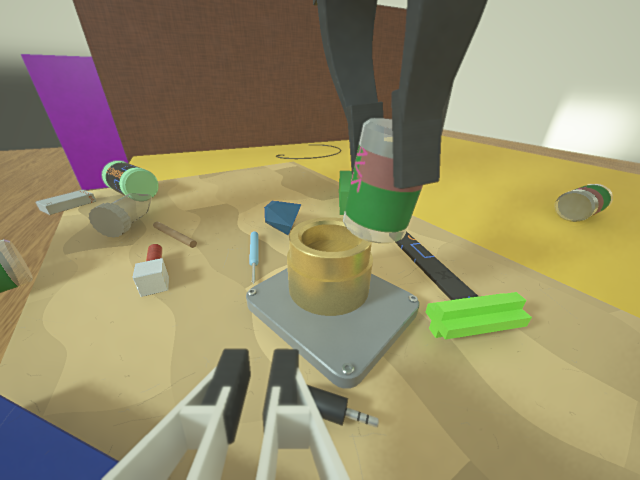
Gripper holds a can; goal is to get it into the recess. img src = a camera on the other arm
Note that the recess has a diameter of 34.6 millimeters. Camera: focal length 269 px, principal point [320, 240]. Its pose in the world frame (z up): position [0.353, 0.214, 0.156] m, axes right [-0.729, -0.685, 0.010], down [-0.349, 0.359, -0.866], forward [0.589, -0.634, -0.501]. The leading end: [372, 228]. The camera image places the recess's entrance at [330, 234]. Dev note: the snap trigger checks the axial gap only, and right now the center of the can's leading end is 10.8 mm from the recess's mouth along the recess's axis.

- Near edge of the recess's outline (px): [327, 249]
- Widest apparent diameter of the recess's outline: 59 px
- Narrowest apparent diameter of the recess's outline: 28 px
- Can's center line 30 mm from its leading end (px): [388, 173]
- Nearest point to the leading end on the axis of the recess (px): [331, 218]
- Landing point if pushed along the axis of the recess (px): [370, 245]
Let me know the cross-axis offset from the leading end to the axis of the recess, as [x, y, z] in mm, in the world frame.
[24.1, 6.2, 0.0]
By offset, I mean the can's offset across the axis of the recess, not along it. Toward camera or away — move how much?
9.0 mm away from the camera.
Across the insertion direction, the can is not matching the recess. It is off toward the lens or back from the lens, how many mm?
Toward the lens, 9.0 mm.
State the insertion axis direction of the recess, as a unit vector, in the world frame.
[0.00, 0.00, -1.00]
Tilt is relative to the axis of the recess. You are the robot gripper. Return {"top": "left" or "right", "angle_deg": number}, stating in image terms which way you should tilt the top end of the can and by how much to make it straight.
{"top": "left", "angle_deg": 8}
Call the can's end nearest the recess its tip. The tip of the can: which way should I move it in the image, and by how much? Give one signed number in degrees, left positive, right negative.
-8°
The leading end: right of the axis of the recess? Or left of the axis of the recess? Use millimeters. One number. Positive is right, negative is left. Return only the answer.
23.2
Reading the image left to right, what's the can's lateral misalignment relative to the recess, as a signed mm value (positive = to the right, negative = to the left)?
+23.2 mm
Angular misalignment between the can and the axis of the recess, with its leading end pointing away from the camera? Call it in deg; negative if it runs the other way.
2
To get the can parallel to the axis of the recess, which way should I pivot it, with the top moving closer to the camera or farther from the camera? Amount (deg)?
Farther, 2 deg
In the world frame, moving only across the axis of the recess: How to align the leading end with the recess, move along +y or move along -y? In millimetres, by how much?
+y, 6.2 mm
